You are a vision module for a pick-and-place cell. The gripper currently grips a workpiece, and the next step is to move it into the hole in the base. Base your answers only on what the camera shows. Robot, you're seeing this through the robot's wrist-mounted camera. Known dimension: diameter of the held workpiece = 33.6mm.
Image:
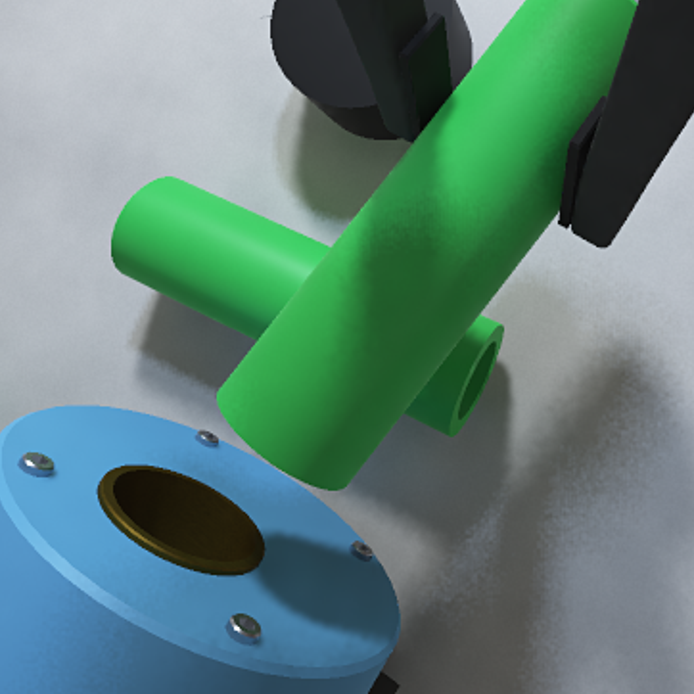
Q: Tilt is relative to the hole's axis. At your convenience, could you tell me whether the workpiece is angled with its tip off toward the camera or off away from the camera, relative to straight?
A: Away

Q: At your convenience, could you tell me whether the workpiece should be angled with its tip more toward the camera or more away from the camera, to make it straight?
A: Toward

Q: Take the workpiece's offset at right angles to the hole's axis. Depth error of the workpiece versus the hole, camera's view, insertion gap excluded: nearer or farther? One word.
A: nearer

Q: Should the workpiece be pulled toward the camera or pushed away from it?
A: pushed

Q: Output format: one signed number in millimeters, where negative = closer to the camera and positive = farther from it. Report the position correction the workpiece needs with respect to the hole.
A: 11

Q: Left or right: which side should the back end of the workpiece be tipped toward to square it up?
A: Left

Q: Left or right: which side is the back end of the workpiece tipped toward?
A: Right

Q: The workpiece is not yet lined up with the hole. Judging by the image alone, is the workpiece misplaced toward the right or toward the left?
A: Toward the right

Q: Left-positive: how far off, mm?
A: -9 mm

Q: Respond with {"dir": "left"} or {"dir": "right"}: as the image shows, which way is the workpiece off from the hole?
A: {"dir": "right"}
